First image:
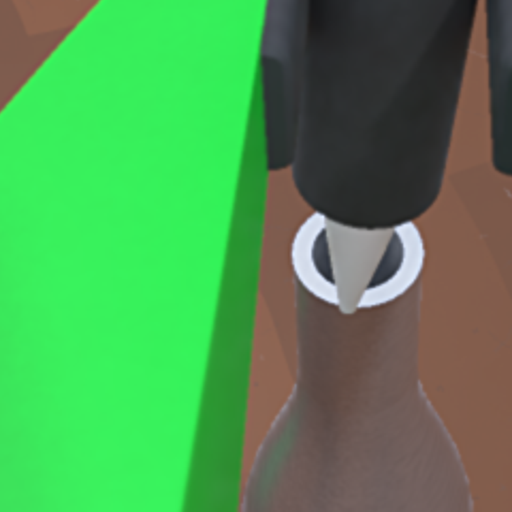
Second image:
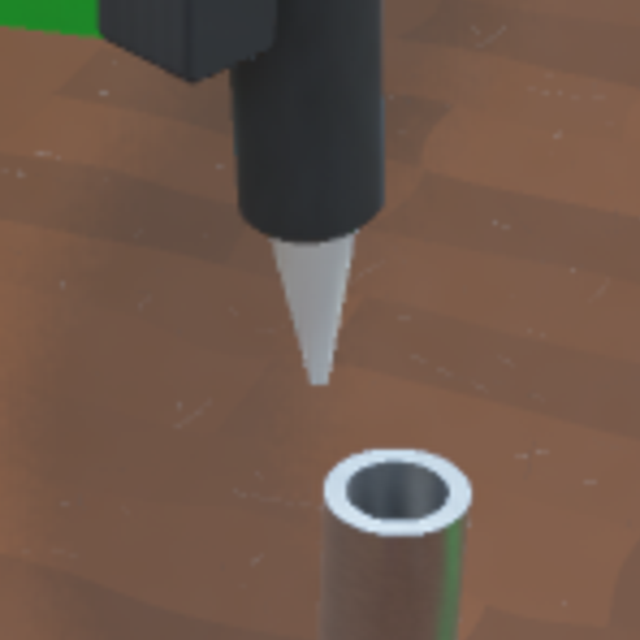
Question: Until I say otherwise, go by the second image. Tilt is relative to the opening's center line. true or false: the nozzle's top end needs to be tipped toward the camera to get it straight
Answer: false
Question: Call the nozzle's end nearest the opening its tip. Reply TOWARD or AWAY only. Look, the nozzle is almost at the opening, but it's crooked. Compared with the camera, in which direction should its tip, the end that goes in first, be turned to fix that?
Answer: TOWARD
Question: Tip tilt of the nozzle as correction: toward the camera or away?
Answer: As correction, the tip should be tilted 3° toward the camera.
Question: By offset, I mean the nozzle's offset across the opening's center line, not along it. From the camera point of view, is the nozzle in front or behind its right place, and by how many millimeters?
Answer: Behind, 8.2 mm
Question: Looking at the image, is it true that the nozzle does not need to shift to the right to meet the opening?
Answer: No
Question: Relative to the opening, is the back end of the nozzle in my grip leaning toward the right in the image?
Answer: No
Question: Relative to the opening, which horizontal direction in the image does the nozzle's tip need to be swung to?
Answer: Left
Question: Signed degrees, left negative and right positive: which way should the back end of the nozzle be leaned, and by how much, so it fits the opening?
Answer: +4°
